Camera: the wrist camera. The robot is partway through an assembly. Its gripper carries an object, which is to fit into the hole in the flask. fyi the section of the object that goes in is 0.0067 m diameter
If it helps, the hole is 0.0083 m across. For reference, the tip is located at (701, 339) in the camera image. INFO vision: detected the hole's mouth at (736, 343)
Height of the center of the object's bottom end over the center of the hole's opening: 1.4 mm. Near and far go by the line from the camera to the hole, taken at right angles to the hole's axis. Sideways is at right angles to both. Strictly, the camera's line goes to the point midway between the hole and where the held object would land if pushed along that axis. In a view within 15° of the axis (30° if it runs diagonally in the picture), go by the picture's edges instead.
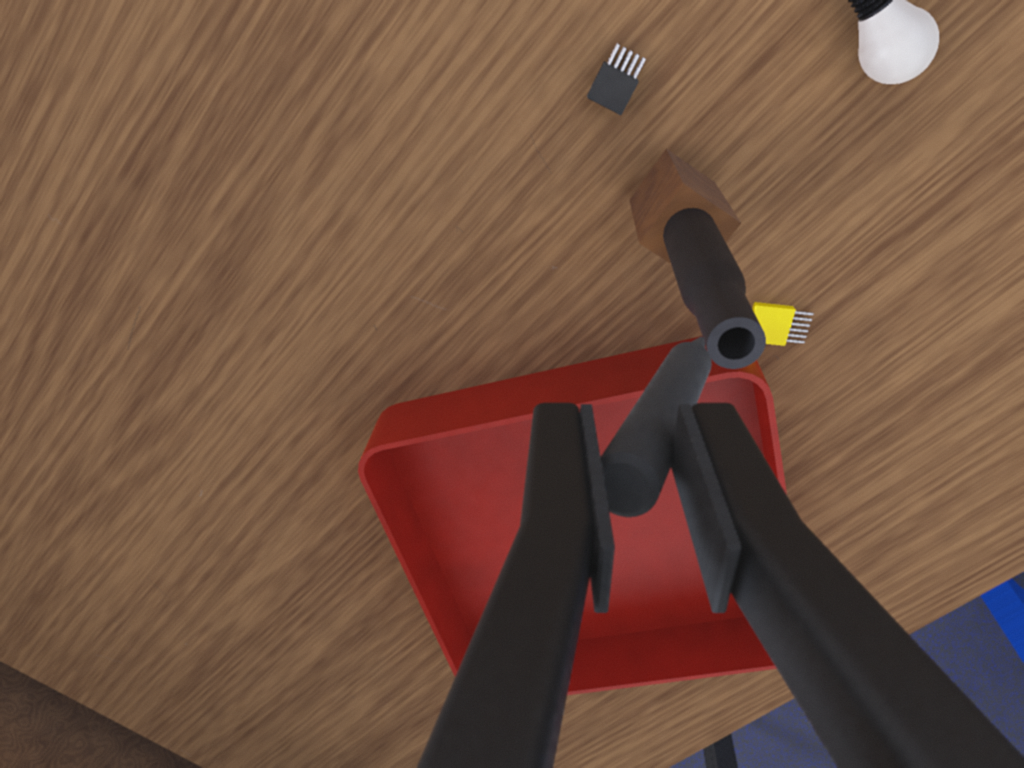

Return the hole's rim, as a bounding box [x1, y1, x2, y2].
[717, 327, 755, 359]

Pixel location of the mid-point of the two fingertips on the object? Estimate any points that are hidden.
(631, 433)

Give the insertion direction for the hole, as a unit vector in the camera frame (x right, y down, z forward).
[0.08, -0.49, 0.87]

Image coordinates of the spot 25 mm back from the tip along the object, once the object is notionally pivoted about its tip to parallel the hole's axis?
(720, 396)

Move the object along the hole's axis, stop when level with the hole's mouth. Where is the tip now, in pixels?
(700, 336)

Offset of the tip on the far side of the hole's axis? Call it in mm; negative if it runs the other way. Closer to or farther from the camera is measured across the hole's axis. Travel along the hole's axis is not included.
-5

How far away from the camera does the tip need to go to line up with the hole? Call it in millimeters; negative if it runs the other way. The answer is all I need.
5

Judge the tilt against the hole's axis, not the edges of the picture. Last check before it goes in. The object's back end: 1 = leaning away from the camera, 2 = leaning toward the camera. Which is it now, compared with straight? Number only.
2

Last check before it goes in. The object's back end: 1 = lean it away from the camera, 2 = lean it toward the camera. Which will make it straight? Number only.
1

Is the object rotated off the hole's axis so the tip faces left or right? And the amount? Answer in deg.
9° right

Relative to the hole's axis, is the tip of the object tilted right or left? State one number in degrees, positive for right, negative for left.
9
